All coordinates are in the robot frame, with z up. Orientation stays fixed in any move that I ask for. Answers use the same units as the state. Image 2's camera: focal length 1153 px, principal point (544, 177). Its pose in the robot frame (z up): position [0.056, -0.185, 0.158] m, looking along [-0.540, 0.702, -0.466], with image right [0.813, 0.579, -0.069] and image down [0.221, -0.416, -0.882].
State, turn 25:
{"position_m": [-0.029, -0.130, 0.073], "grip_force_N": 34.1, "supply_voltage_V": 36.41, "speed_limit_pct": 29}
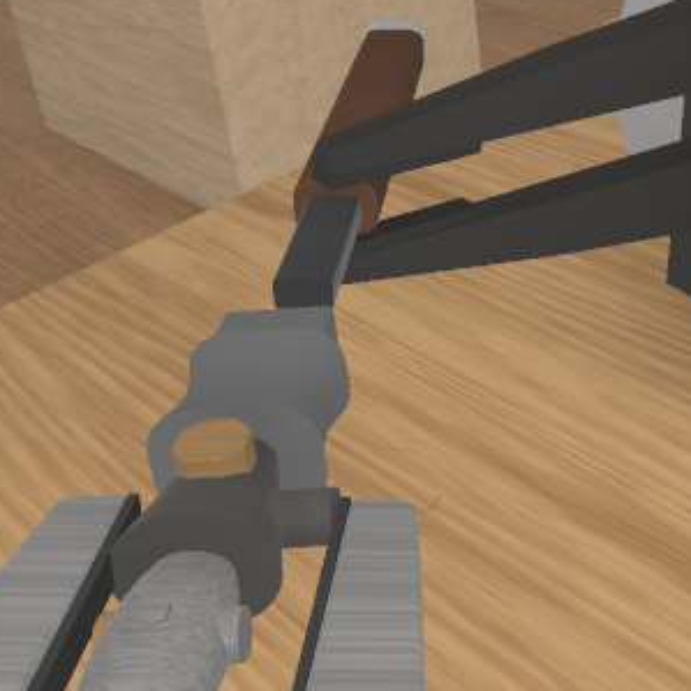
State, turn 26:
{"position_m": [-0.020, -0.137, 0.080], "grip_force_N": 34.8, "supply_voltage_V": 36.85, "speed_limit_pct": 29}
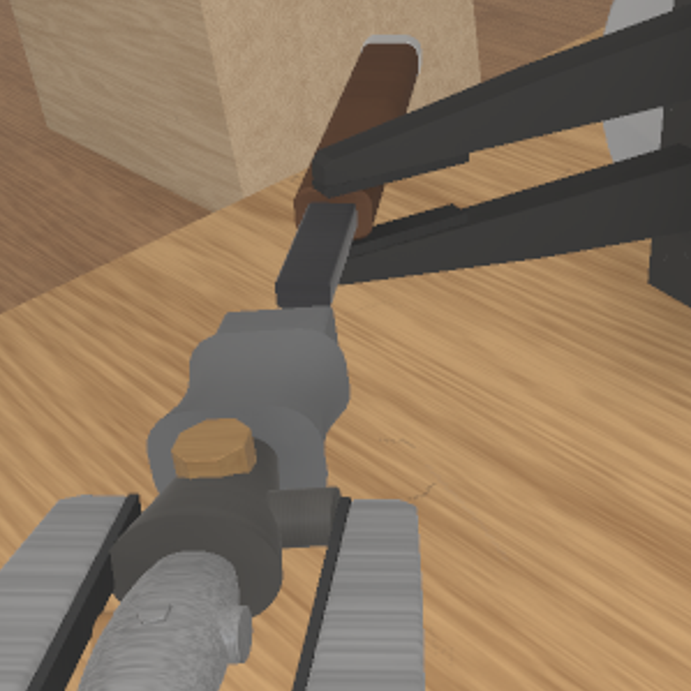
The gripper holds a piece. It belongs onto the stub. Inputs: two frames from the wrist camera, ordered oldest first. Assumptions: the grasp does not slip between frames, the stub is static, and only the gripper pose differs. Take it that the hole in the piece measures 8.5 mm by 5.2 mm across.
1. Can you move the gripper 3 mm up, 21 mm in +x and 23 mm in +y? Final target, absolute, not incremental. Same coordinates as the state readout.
[0.001, -0.114, 0.083]
